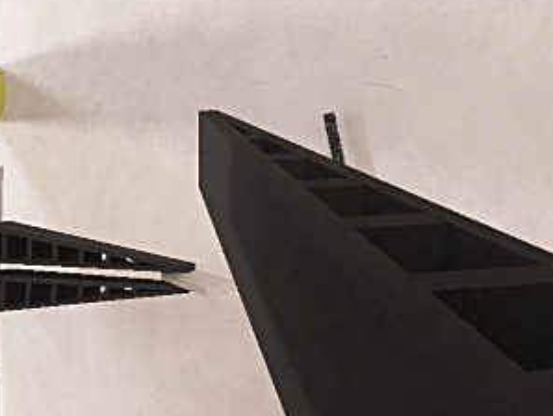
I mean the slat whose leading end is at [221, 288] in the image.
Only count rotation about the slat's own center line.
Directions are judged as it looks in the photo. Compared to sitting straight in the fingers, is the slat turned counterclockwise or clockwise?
counterclockwise
